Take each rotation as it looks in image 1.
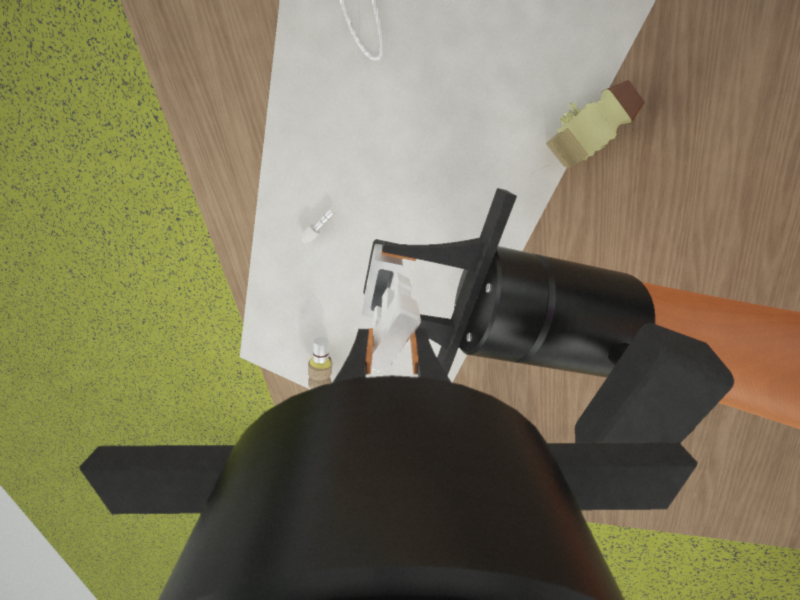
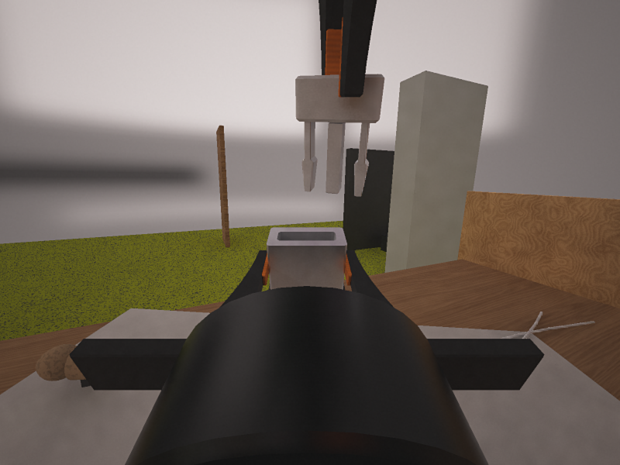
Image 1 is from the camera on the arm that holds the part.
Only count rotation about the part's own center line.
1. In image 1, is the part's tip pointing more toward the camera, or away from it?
Away
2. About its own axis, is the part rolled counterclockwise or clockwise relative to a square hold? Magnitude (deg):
28 deg clockwise
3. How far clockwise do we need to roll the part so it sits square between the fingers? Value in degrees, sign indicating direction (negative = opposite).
-28
